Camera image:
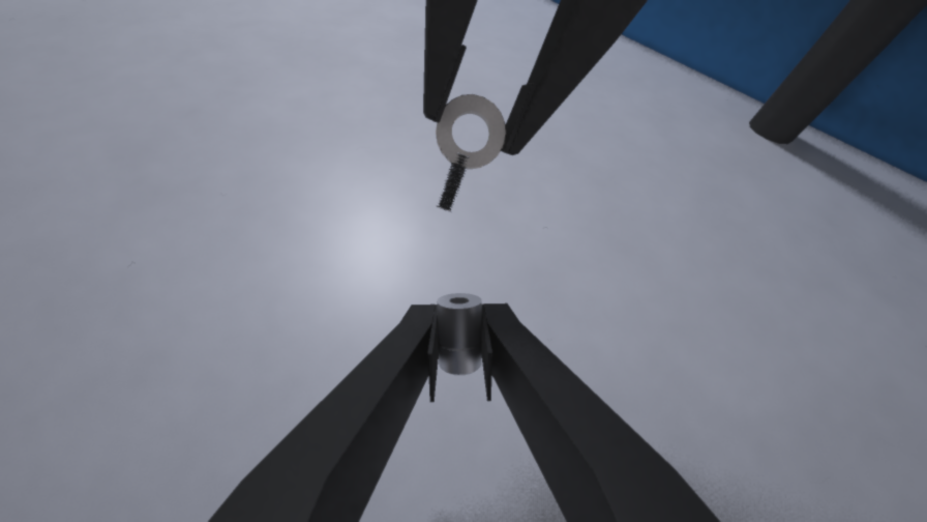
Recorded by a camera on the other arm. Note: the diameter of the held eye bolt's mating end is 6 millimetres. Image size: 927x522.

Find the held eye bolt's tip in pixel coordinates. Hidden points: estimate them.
(443, 209)
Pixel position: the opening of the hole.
(459, 300)
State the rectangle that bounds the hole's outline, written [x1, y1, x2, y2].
[449, 297, 468, 303]
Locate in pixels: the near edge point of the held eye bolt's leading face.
(443, 210)
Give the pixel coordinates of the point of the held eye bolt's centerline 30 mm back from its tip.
(474, 121)
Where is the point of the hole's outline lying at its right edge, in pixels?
(468, 300)
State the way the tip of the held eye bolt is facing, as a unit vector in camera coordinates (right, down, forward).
[-0.34, 0.93, 0.13]
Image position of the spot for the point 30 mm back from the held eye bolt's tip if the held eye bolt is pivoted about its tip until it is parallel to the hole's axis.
(441, 113)
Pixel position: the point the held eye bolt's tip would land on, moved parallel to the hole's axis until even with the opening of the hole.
(445, 295)
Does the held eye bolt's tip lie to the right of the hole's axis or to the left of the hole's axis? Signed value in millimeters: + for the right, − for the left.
-5
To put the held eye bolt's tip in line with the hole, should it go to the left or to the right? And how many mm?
Right, 5 mm
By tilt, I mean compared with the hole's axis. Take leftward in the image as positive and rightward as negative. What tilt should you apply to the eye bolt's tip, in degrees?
-21°
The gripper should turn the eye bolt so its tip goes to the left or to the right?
So the tip goes to the right.
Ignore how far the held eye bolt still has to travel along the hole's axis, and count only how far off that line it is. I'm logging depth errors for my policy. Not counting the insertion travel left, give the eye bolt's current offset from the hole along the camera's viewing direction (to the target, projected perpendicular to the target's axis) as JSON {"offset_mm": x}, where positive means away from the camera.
{"offset_mm": 5}
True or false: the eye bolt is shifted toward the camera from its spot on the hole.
False
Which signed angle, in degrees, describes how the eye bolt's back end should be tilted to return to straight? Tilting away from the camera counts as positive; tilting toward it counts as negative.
-5°
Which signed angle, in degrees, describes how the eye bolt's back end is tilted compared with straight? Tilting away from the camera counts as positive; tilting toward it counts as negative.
+5°
